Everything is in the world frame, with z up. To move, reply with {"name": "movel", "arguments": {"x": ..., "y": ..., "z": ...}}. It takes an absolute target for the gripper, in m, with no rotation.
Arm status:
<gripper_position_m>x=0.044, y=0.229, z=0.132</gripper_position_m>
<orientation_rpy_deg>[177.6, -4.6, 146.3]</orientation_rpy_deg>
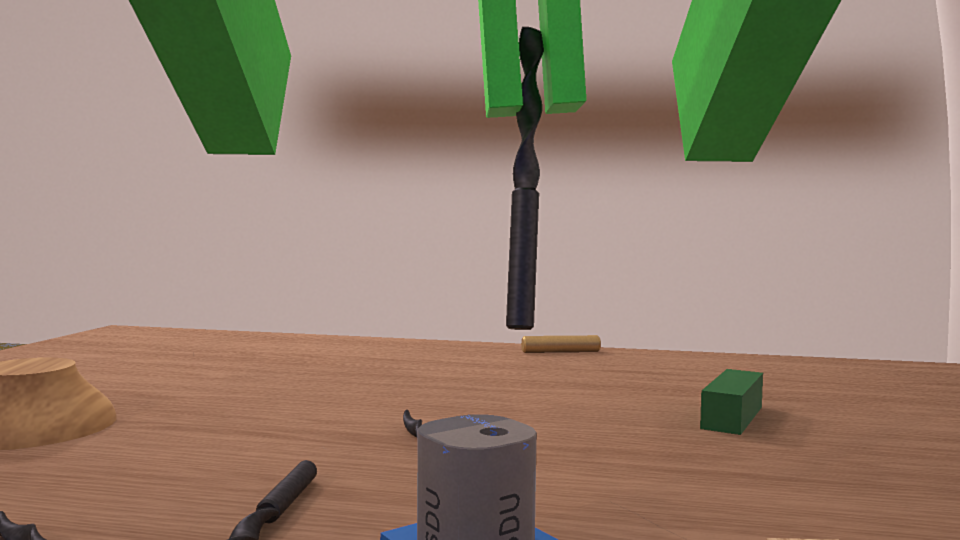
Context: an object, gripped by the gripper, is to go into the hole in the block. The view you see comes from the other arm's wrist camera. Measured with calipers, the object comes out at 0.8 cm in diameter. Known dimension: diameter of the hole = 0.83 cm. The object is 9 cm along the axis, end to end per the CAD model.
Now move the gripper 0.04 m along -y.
{"name": "movel", "arguments": {"x": 0.044, "y": 0.189, "z": 0.132}}
